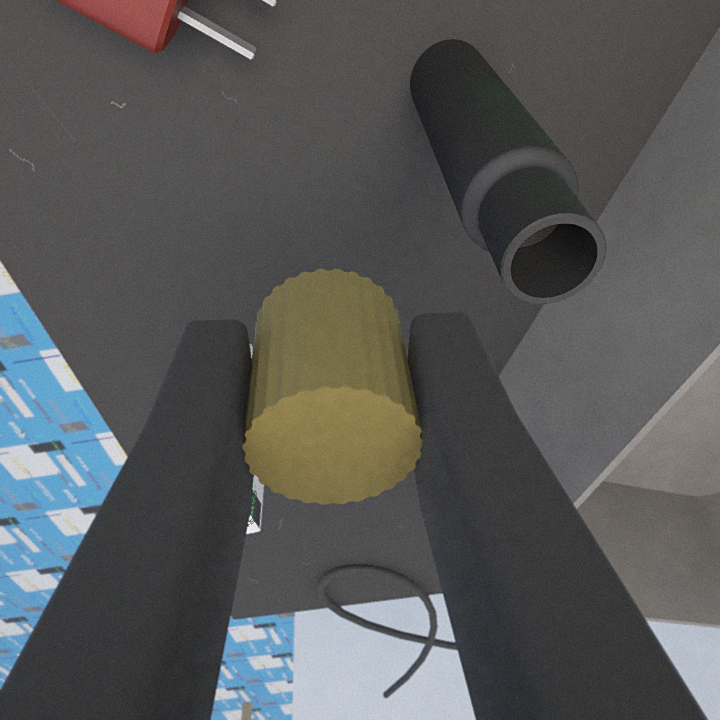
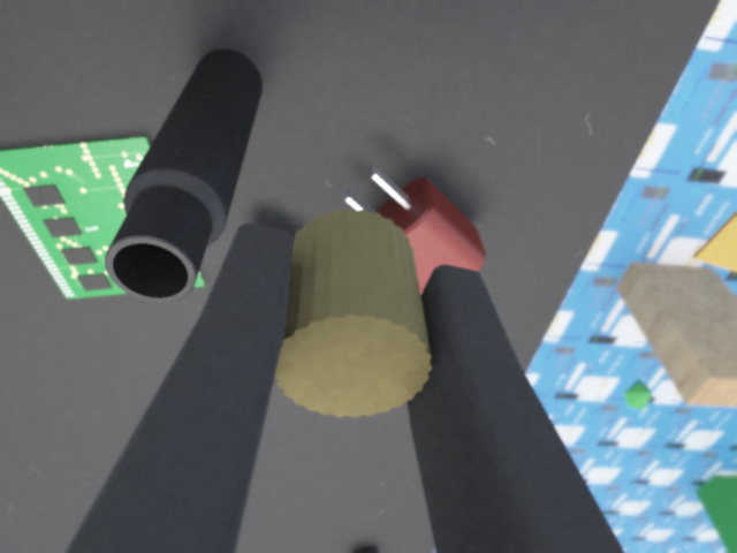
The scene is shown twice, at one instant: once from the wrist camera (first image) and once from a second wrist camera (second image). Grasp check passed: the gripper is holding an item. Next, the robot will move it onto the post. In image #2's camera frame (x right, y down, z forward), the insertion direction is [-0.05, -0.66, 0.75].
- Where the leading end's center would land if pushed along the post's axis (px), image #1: (328, 329)
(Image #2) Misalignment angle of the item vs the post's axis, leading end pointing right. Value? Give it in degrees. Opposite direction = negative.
0
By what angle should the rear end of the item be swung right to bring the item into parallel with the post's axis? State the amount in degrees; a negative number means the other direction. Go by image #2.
0
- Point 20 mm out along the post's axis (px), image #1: (601, 343)
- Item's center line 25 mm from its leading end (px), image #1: (333, 444)
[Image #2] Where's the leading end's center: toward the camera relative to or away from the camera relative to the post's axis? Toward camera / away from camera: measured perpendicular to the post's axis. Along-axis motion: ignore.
Toward
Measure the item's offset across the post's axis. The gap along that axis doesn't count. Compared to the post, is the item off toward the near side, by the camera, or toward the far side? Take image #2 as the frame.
Toward the near side, 12 mm.
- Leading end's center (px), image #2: (350, 262)
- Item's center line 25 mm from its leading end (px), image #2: (352, 365)
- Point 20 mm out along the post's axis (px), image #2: (117, 353)
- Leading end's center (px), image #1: (328, 329)
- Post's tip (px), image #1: (553, 262)
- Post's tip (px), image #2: (151, 271)
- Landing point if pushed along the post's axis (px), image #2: (350, 261)
